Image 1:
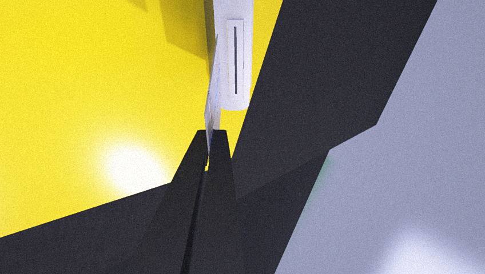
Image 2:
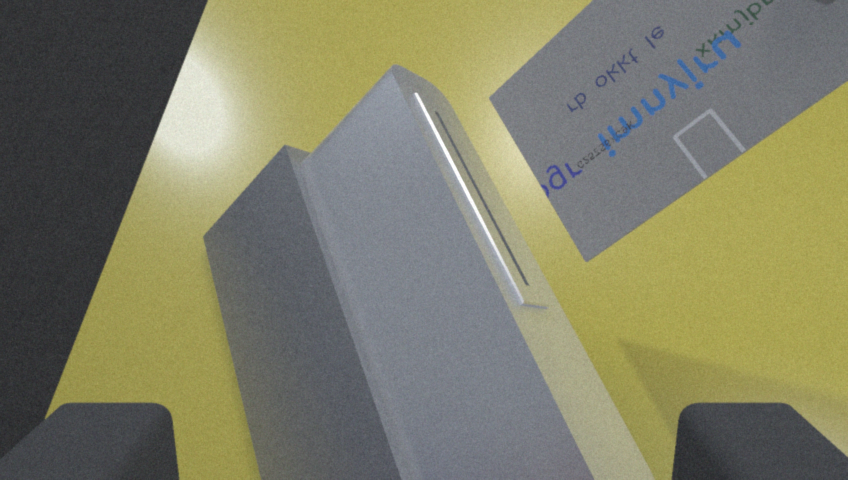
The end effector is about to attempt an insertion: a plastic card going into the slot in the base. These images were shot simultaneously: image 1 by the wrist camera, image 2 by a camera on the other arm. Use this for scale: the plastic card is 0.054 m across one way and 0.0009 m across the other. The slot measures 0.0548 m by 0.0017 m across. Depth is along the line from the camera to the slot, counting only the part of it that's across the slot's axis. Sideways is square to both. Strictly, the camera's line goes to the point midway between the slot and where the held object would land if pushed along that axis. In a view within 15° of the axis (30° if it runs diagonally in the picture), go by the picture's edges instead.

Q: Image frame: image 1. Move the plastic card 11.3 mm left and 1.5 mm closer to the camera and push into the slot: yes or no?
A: No. That move goes the wrong way. Shift the plastic card 11.3 mm right and 1.5 mm closer to the camera. Then slide it straight in.
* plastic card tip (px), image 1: (219, 70)
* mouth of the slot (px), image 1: (235, 63)
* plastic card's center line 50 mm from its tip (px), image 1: (214, 113)
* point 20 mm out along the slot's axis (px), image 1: (235, 77)
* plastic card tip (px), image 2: (533, 173)
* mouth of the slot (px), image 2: (478, 191)
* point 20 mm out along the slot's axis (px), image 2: (540, 137)
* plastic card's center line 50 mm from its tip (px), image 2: (711, 27)
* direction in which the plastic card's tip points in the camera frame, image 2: [-0.68, 0.57, 0.46]
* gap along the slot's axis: 10.5 mm
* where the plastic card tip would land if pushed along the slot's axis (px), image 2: (502, 199)
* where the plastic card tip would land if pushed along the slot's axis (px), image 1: (220, 63)
